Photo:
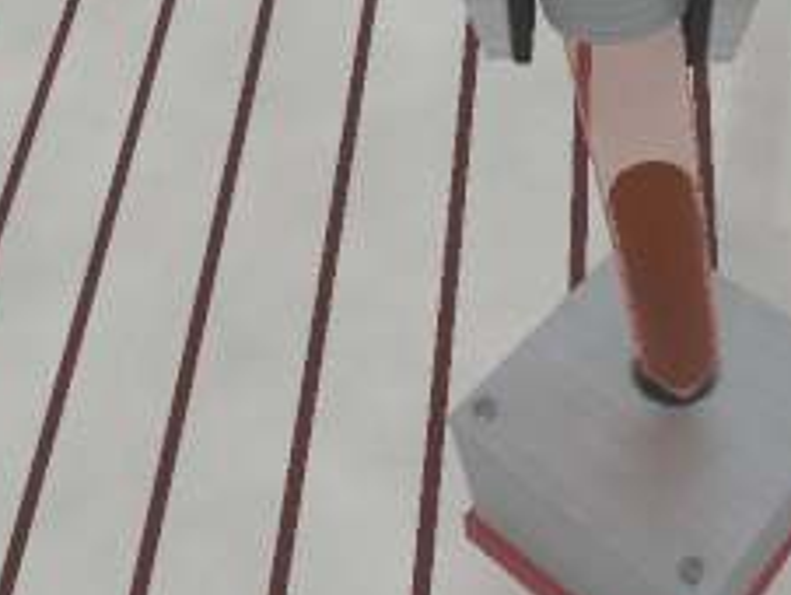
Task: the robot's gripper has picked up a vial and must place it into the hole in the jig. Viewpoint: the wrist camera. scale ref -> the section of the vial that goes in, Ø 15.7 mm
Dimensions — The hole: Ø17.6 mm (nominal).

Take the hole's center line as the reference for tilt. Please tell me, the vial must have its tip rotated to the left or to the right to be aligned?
To the left.

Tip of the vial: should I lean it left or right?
Left.

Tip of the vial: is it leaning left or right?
Right.

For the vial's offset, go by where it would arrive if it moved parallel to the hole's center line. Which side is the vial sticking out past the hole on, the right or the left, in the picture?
right

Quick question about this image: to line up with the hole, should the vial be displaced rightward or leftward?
It should be displaced leftward.

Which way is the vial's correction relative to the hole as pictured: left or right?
Left

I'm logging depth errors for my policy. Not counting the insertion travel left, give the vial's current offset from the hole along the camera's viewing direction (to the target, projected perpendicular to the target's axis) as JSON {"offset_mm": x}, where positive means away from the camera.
{"offset_mm": -7}

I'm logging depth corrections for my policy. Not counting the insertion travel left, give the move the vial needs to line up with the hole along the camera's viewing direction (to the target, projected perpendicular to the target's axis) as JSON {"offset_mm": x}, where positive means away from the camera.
{"offset_mm": 7}
